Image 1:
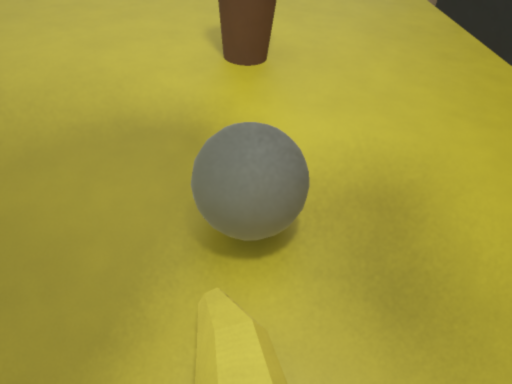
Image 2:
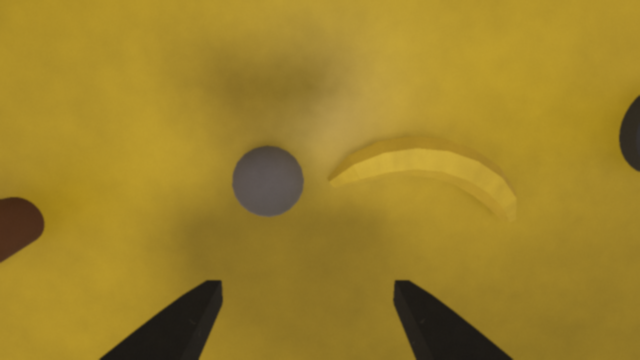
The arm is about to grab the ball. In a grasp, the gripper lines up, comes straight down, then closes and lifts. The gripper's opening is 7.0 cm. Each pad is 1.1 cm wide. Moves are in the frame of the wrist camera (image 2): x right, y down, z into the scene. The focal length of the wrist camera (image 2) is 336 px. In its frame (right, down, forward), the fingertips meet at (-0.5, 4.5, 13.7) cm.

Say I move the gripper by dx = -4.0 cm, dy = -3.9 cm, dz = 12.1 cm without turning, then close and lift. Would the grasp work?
No

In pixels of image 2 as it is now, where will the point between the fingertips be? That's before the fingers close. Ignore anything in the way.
(262, 188)

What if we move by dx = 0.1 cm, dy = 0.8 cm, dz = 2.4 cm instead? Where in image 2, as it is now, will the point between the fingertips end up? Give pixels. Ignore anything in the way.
(312, 291)

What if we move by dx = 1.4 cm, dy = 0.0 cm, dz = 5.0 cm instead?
(337, 261)

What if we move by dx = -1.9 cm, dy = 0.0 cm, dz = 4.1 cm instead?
(274, 265)
